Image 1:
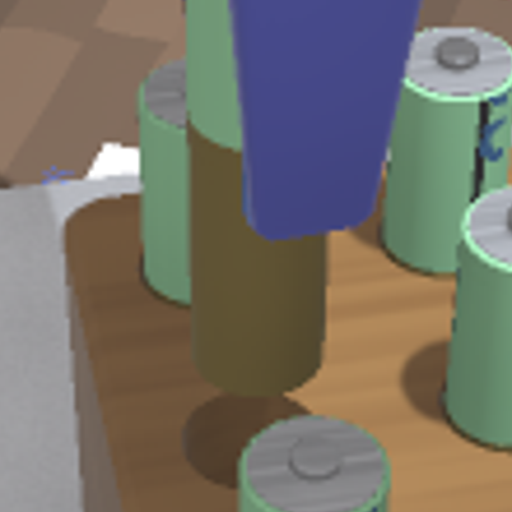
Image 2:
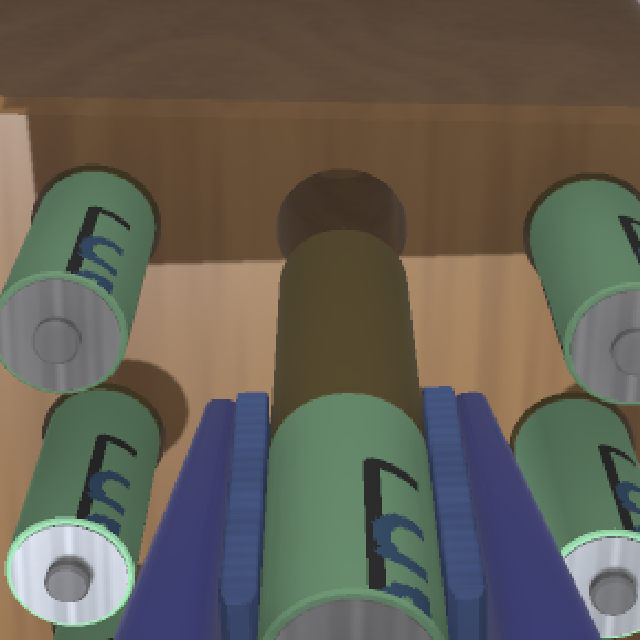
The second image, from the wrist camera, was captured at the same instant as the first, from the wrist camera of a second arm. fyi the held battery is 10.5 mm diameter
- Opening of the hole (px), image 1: (251, 439)
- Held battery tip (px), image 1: (257, 354)
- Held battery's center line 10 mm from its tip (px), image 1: (258, 260)
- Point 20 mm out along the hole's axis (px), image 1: (253, 257)
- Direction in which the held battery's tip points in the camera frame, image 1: [0.01, 0.70, 0.72]
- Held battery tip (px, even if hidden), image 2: (343, 284)
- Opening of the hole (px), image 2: (341, 229)
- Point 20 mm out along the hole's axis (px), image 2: (345, 344)
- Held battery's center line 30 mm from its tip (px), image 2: (349, 511)
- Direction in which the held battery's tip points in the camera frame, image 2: [0.02, -0.31, 0.95]
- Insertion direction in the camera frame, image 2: [0.02, -0.31, 0.95]
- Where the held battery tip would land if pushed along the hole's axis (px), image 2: (342, 233)
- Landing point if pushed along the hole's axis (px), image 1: (256, 438)
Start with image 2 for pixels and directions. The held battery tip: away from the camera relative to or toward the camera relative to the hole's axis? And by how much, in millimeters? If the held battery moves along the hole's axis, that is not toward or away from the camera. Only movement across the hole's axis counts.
0 mm
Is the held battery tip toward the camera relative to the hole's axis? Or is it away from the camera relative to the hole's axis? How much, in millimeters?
0 mm
